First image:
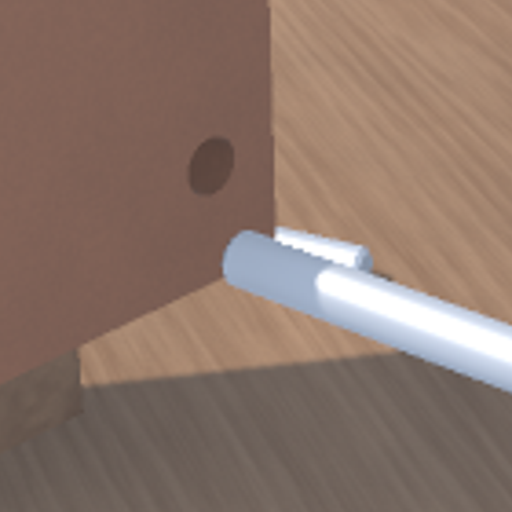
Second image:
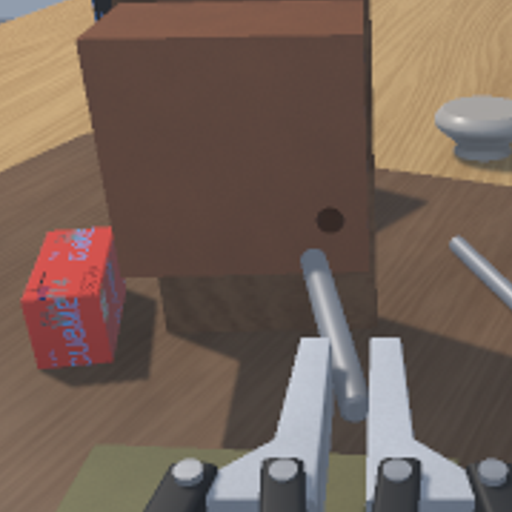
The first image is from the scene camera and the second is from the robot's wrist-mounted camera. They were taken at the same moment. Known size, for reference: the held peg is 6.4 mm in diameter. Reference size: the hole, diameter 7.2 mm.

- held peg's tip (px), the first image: [235, 255]
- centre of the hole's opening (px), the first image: [211, 166]
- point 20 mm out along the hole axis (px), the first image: [335, 225]
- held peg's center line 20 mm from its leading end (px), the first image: [384, 311]
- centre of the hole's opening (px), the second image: [330, 220]
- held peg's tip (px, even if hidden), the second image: [312, 258]
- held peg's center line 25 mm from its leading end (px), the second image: [327, 308]
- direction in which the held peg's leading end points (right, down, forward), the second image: [-0.21, -0.52, 0.83]
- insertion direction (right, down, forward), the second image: [-0.03, -0.51, 0.86]
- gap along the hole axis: 8.5 mm
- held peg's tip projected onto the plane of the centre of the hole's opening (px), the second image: [314, 243]
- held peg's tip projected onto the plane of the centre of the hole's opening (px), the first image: [184, 229]
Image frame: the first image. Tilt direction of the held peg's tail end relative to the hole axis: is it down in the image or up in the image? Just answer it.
up
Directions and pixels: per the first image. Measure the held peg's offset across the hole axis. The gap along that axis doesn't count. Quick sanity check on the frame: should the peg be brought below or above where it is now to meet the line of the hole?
Above
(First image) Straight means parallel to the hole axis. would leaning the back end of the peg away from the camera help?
no
